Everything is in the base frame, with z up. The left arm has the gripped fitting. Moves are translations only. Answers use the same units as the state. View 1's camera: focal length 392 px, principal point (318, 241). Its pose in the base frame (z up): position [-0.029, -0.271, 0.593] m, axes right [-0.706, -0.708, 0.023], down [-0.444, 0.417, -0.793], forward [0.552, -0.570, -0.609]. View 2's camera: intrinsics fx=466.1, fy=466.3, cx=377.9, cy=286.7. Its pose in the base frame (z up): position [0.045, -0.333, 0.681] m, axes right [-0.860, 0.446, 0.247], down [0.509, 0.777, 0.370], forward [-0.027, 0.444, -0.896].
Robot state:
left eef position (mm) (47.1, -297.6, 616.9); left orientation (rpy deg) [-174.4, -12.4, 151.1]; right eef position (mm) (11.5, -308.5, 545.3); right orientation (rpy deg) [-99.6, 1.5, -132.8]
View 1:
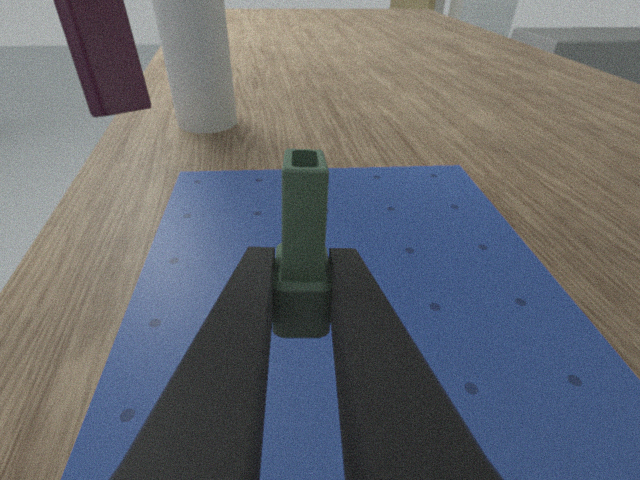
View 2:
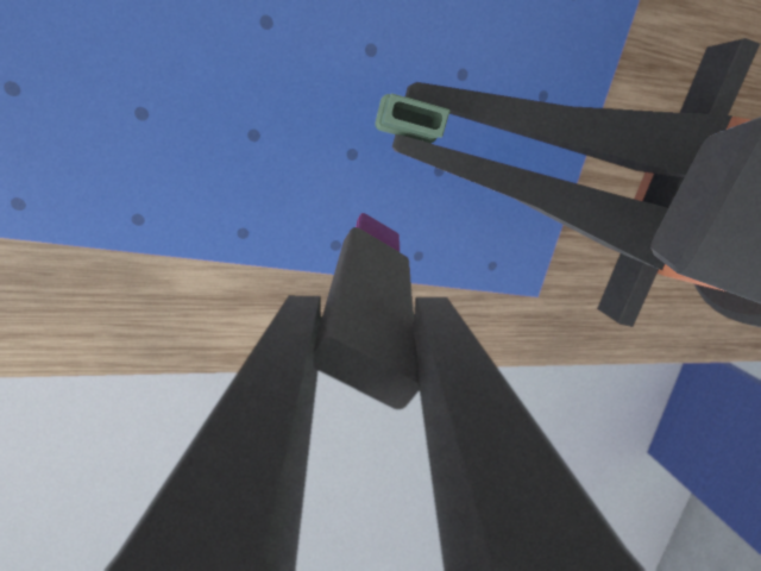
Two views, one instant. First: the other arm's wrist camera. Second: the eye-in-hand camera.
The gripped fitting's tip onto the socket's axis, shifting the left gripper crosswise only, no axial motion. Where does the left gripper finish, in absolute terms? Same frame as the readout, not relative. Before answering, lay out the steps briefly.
Now at (47.1, -297.6, 616.9)
Move by (-20.9, -18.7, -0.1)
x: 47.1 - 20.9 = 26.2
y: -297.6 - 18.7 = -316.3
z: 616.9 - 0.1 = 616.8
Final answer: (26.2, -316.3, 616.8)

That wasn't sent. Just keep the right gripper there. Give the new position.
(11.5, -308.5, 545.3)

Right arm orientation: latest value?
[-99.6, 1.5, -132.8]
